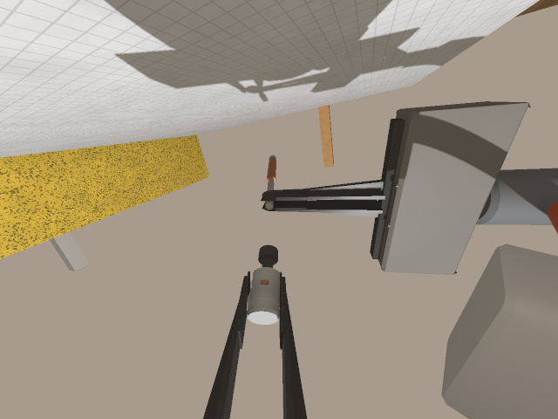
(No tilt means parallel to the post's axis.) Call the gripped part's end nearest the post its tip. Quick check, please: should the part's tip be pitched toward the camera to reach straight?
No
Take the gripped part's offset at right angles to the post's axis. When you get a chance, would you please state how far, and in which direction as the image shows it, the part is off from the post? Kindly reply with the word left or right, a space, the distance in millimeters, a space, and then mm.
right 1.9 mm
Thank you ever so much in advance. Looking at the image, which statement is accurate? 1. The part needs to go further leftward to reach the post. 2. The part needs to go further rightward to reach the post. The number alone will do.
1
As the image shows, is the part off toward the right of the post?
Yes
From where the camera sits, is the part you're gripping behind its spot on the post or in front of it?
Behind
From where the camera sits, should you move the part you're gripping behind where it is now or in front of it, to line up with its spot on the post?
In front
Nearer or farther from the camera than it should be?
farther
